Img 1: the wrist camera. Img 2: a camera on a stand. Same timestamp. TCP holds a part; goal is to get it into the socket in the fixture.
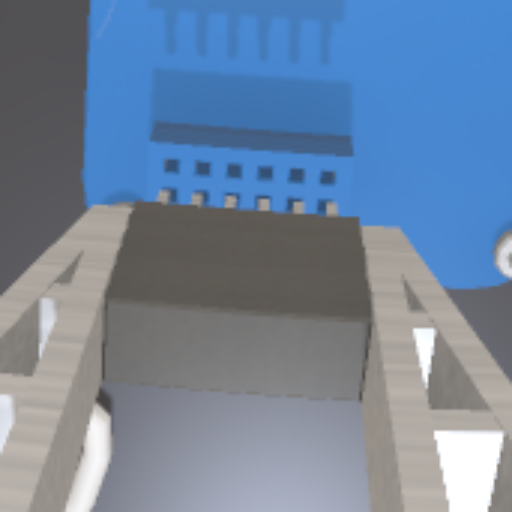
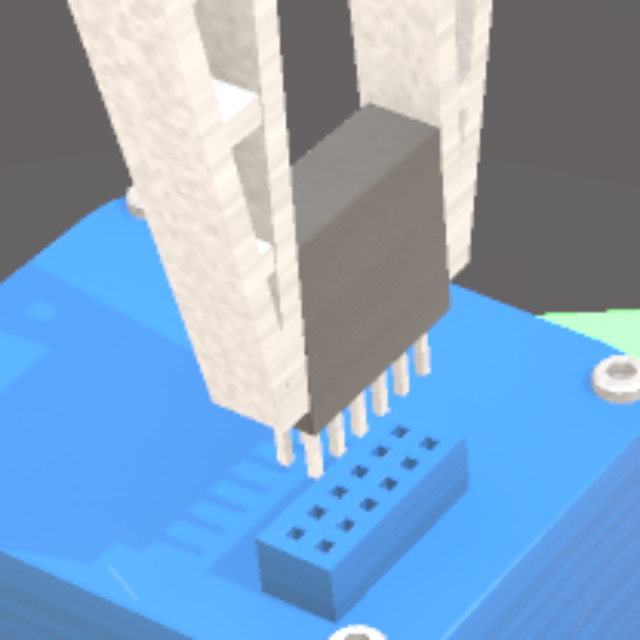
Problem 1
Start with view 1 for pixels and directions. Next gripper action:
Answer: It's lined up and straight, so push it straight in.
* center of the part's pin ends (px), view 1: (246, 217)
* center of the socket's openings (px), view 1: (248, 187)
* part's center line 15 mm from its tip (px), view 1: (241, 280)
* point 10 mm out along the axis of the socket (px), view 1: (245, 222)
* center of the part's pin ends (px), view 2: (355, 416)
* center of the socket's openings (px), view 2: (362, 486)
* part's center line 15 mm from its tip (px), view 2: (344, 294)
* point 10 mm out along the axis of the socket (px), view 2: (355, 409)
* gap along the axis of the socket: 9.1 mm
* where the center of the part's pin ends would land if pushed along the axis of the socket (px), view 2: (362, 485)
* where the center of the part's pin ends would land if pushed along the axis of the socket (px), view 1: (248, 186)
